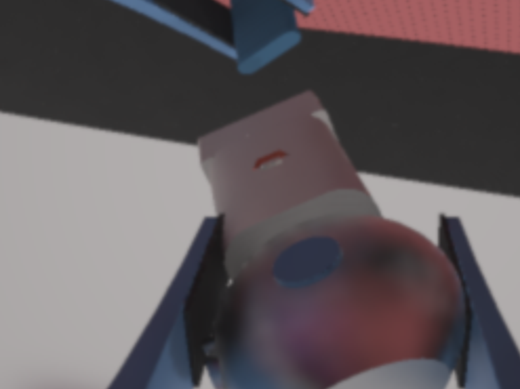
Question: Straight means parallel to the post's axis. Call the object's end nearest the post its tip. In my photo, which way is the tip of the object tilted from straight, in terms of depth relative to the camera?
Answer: Away from the camera
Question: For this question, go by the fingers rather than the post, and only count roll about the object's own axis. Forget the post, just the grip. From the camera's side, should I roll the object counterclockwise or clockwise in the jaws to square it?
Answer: clockwise
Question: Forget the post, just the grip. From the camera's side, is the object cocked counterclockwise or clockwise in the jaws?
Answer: counterclockwise
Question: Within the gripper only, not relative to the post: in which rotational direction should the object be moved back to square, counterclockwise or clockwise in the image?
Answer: Clockwise
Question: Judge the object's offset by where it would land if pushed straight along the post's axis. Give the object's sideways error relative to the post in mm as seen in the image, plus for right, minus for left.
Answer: -4.1 mm
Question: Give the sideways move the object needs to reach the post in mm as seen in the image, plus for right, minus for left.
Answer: +4.1 mm
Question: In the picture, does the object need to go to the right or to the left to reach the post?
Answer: It needs to go to the right.
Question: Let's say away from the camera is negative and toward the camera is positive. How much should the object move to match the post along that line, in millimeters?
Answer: +11.4 mm
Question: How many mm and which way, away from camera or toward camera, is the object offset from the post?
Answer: 11.4 mm away from the camera.
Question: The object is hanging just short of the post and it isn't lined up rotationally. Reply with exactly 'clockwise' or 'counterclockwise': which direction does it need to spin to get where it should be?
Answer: counterclockwise
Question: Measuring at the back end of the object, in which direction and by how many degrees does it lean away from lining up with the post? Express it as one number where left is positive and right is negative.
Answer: -4.9°
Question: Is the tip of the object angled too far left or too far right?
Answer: Too far left
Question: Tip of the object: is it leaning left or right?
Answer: Left.
